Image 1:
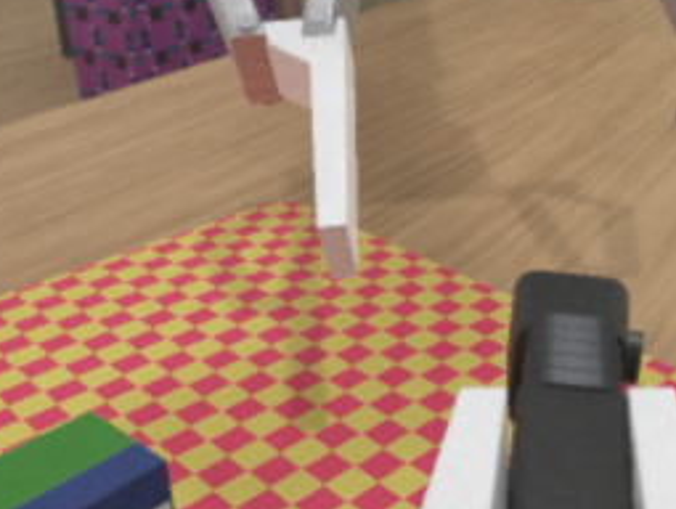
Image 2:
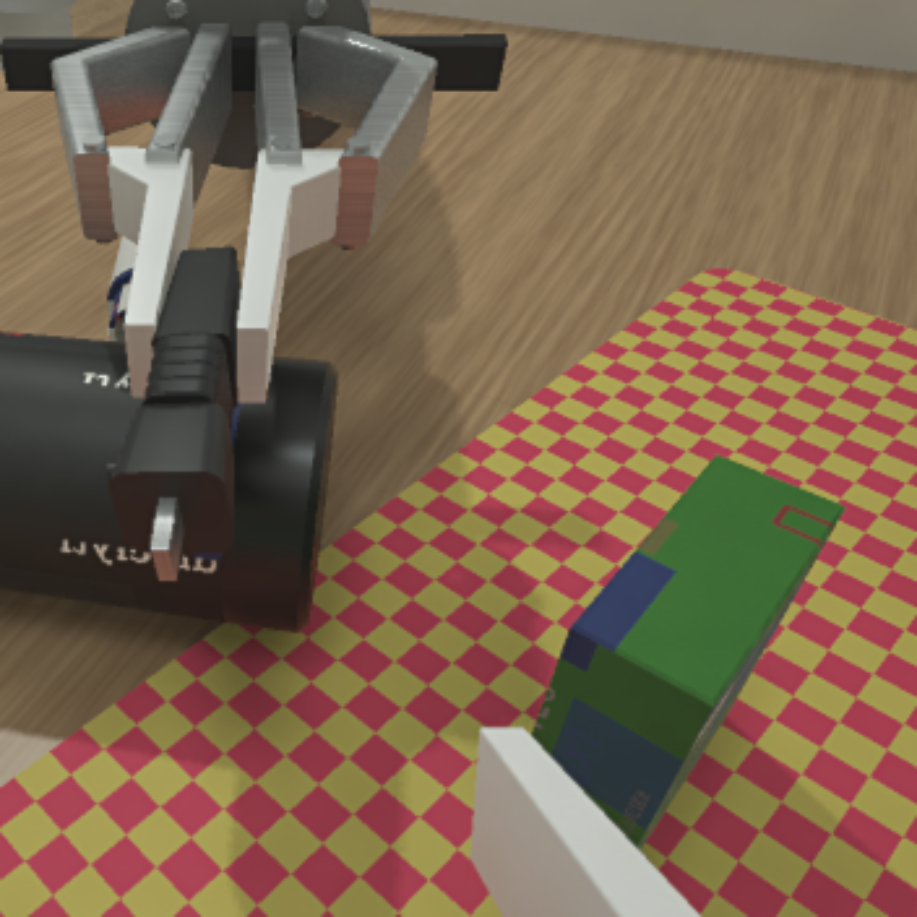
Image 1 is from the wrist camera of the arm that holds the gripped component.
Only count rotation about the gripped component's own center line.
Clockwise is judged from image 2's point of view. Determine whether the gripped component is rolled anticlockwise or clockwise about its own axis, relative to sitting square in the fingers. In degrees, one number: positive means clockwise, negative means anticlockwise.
-7
